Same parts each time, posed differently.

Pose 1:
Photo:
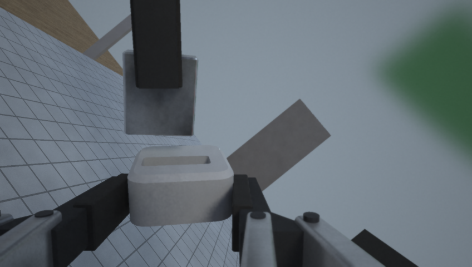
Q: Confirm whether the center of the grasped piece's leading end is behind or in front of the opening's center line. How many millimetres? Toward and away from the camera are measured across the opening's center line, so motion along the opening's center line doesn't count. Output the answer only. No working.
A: behind, 2.7 mm
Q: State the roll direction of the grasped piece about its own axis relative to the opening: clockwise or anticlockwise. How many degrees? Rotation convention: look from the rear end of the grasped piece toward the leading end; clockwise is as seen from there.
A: 0°
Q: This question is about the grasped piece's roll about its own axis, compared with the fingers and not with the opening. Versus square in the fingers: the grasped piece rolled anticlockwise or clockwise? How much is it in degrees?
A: 0°
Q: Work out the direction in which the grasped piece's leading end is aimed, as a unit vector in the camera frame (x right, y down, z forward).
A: [-0.11, 0.94, 0.33]

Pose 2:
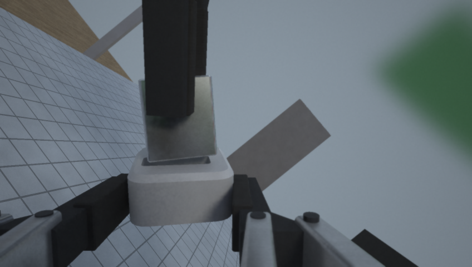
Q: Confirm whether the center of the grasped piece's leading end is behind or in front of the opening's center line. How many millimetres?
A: in front, 4.7 mm
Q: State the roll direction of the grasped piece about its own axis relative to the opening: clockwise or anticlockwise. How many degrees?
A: 0°
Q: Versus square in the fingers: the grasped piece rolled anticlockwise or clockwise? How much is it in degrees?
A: anticlockwise, 17°
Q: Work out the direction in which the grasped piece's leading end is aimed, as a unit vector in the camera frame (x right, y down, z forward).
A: [0.06, 0.98, 0.17]
